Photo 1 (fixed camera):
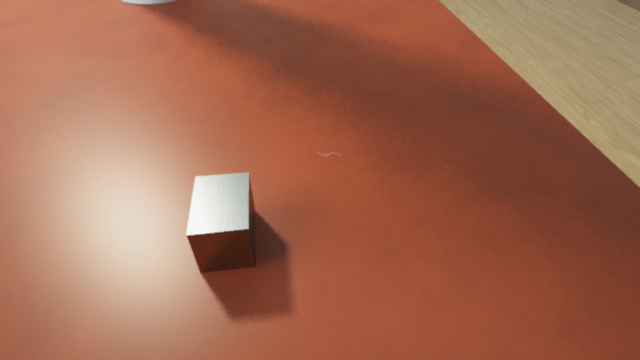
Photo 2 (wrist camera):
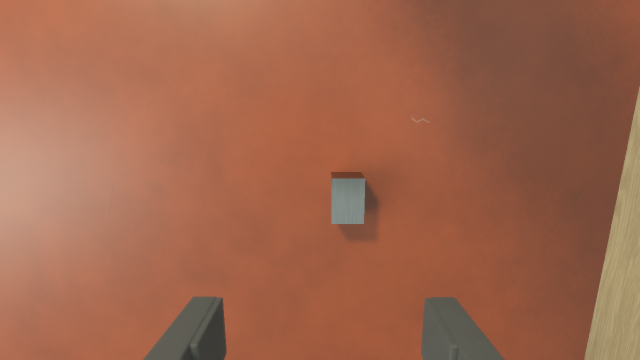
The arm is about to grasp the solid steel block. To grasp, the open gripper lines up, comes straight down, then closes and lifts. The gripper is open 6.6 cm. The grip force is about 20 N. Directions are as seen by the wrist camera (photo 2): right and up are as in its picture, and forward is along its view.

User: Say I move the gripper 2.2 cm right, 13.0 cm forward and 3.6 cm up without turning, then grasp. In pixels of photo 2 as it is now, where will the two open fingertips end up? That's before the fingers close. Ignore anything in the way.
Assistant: [305, 197] and [396, 197]

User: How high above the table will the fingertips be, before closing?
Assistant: 1.7 cm

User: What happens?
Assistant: It's held firmly, and lifts cleanly.

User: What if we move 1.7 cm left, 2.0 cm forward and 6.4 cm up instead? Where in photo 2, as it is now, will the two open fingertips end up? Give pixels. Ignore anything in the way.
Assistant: [195, 142] and [362, 141]

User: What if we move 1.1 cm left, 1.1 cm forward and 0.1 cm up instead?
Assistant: [203, 310] and [382, 310]
